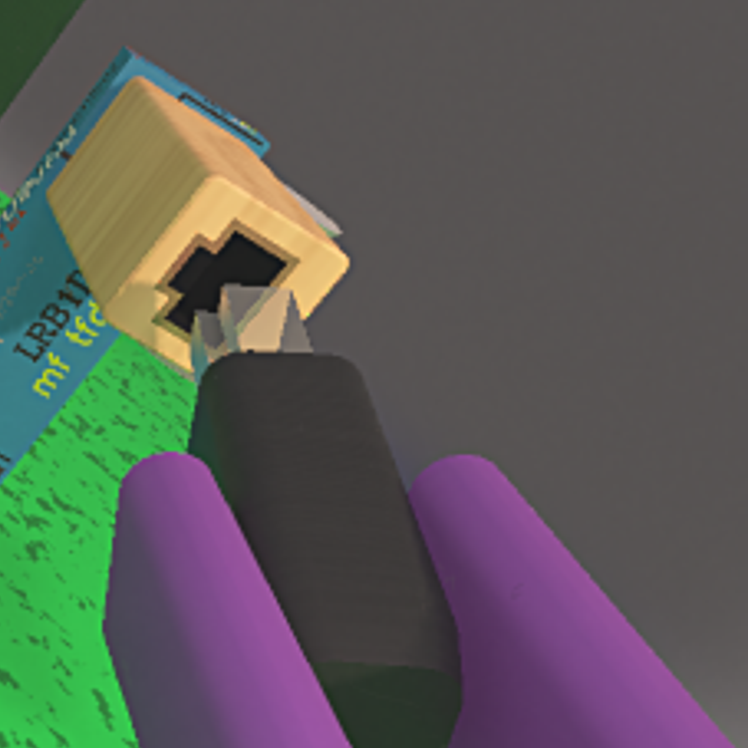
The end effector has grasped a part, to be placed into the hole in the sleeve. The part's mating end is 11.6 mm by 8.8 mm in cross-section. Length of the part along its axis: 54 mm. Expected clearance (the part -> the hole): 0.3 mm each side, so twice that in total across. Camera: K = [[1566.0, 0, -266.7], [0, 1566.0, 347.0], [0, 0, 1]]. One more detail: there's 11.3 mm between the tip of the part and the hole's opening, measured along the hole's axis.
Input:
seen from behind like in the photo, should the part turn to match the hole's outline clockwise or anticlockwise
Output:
clockwise
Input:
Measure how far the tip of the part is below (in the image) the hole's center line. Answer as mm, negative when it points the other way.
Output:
0
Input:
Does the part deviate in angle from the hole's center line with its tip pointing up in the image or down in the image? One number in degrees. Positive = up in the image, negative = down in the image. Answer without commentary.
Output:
+8
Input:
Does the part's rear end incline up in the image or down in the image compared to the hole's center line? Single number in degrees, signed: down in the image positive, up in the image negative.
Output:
+8
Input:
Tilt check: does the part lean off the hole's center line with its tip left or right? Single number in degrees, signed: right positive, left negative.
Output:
+6
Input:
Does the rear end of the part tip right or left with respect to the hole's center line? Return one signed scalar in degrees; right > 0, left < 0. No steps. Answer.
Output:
-6
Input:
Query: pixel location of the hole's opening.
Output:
[225, 291]
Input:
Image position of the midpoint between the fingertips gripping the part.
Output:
[296, 558]
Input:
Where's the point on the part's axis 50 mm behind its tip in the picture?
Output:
[348, 693]
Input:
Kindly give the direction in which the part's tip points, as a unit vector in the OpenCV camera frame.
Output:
[0.12, -0.55, 0.83]
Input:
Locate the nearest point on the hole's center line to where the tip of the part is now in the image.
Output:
[254, 334]
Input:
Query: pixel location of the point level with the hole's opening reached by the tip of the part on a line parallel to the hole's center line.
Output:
[218, 290]
